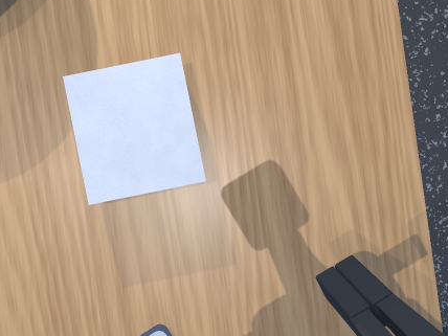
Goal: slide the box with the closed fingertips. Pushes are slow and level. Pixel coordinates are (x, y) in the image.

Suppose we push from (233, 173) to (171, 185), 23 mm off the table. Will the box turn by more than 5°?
Yes

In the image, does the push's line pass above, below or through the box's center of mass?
Below it

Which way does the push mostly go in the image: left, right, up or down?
left
